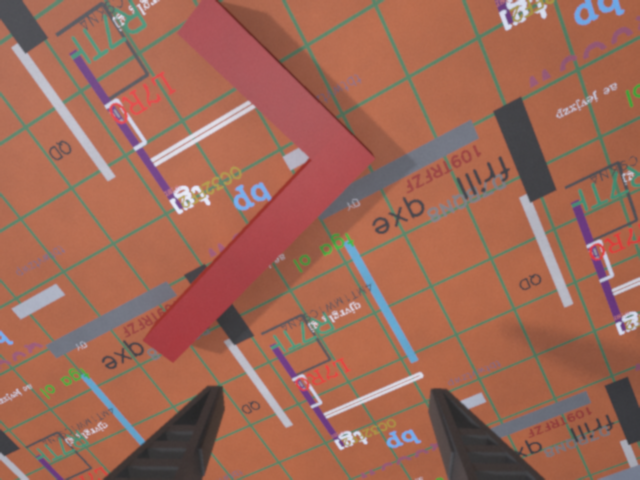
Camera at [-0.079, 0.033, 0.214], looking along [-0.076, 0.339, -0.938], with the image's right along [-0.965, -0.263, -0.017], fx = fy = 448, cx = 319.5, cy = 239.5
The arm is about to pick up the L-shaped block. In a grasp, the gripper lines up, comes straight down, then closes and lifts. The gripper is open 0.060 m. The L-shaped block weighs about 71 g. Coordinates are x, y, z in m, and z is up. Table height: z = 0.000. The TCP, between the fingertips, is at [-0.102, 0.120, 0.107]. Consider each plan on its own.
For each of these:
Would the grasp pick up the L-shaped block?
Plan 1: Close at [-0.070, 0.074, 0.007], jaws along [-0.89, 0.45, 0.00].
Yes.
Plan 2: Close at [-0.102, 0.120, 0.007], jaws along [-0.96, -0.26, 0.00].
No.
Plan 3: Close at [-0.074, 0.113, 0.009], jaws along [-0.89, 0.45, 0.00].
Yes.
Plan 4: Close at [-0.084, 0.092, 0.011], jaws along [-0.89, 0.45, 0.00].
Yes.
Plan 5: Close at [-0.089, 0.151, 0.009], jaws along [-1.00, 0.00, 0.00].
No.
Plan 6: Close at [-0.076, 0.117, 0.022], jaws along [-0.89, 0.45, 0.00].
No.
